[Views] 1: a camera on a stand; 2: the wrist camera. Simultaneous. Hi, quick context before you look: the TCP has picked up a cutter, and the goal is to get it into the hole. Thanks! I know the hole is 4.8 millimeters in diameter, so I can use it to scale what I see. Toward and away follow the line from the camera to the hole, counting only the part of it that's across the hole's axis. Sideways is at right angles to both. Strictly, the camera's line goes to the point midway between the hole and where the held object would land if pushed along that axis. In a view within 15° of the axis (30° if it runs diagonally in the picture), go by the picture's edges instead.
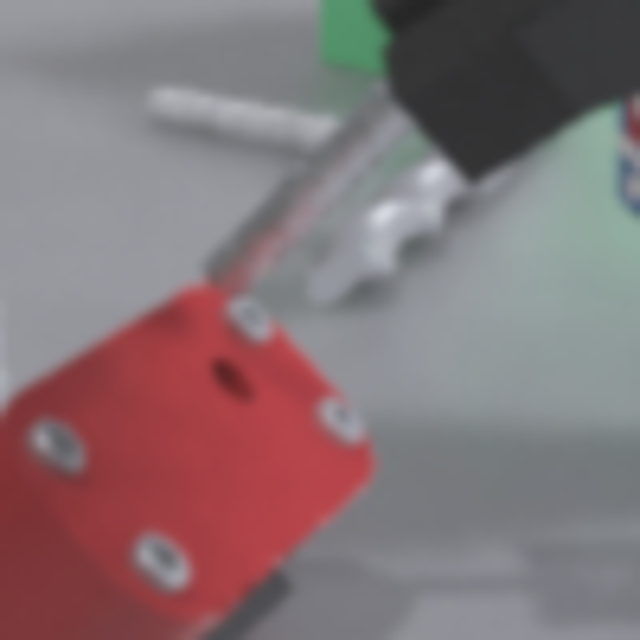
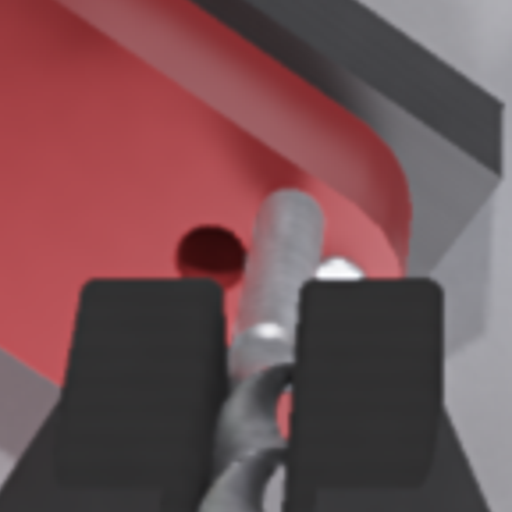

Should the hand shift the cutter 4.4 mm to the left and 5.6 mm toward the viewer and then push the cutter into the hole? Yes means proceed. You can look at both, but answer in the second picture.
No. That move goes the wrong way. Move the cutter 4.4 mm to the left and 5.6 mm away from the viewer. Then guide it straight in.
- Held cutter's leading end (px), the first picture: (220, 283)
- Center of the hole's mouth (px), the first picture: (233, 380)
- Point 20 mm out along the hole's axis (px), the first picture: (392, 227)
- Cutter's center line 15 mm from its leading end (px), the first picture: (337, 165)
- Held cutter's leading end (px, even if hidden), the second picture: (290, 220)
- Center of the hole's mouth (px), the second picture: (211, 259)
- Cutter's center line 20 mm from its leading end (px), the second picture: (271, 335)
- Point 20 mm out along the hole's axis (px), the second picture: (178, 375)
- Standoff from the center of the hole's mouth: 4.1 mm
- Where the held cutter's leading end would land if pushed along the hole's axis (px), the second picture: (294, 199)
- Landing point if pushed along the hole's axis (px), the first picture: (188, 313)
